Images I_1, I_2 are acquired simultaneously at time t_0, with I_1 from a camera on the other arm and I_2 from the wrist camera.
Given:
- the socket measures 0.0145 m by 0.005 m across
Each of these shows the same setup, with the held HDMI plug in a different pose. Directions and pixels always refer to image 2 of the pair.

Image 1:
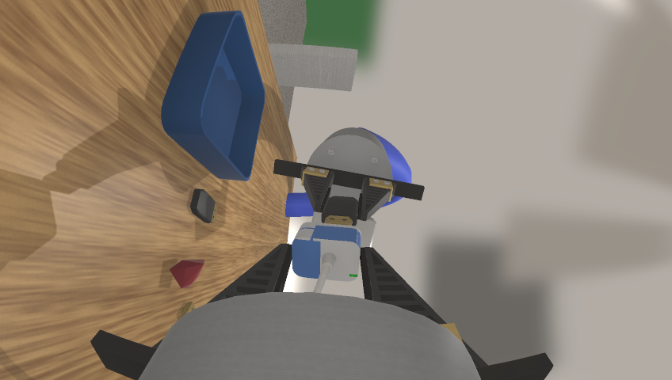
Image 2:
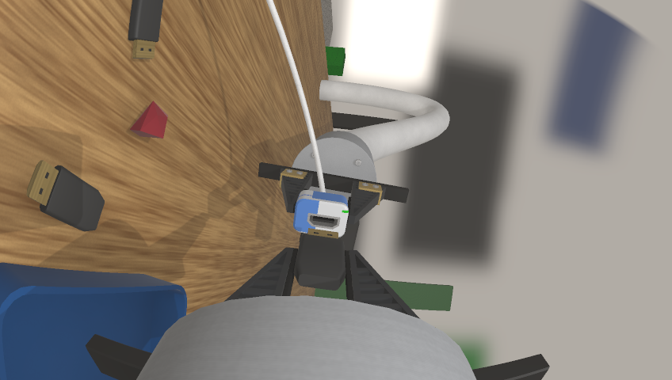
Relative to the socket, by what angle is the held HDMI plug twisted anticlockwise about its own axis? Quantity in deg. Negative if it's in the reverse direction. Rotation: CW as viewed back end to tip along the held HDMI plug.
0
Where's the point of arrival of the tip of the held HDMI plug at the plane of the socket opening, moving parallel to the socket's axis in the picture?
(323, 221)

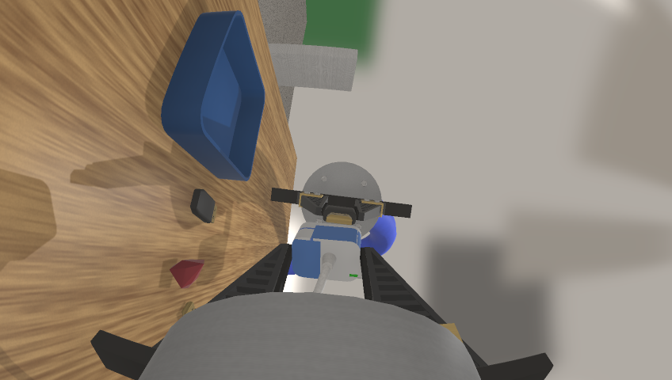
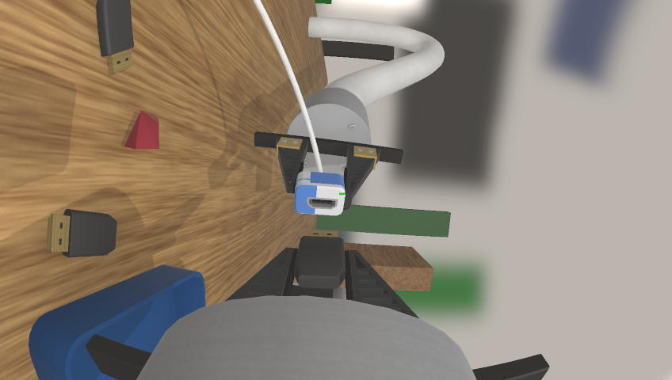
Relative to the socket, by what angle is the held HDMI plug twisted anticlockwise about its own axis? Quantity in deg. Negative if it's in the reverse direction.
4
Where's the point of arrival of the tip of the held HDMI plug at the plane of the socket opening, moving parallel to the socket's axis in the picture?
(322, 200)

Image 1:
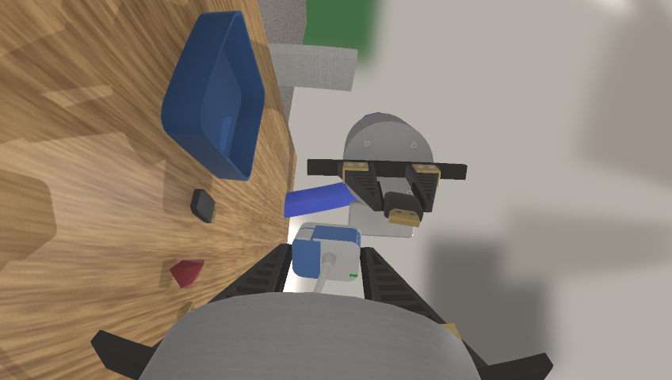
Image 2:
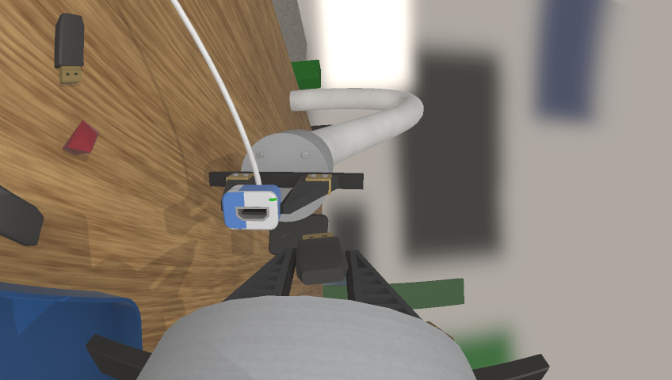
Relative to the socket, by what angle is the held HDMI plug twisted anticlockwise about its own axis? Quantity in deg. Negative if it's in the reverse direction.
5
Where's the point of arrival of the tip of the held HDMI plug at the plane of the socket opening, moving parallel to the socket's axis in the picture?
(318, 234)

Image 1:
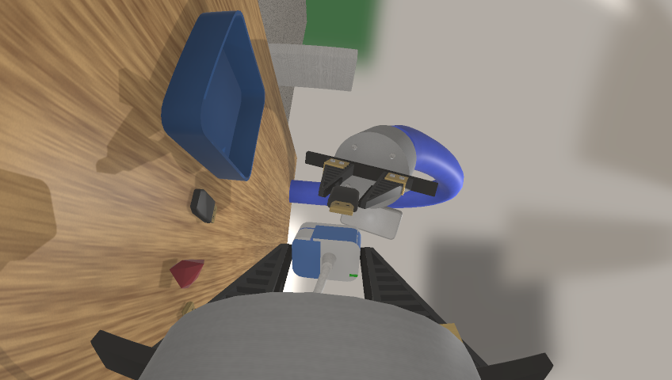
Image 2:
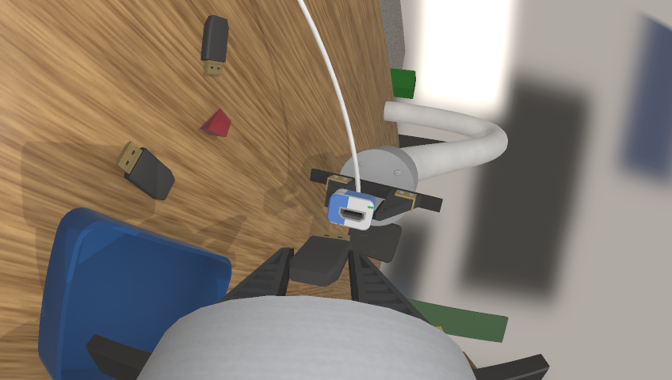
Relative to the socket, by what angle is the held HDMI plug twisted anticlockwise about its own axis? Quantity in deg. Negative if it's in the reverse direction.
6
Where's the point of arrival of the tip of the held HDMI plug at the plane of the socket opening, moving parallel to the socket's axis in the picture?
(352, 211)

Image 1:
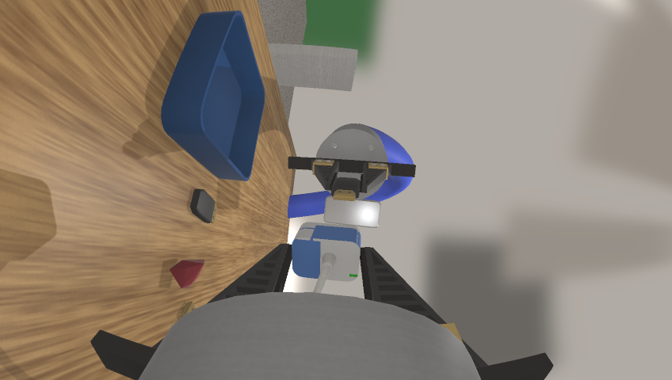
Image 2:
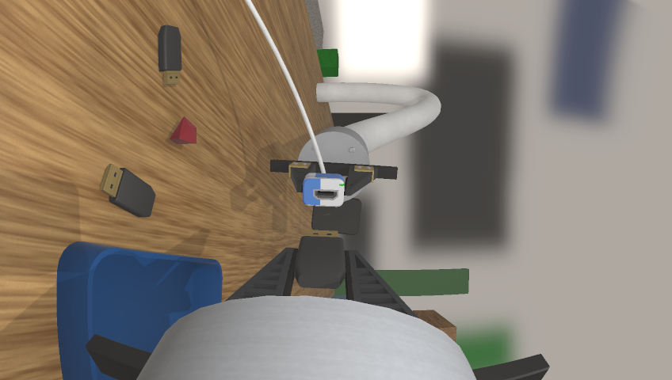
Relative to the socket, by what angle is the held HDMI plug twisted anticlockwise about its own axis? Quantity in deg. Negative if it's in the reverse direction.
0
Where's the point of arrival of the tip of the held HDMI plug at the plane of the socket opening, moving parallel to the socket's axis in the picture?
(325, 194)
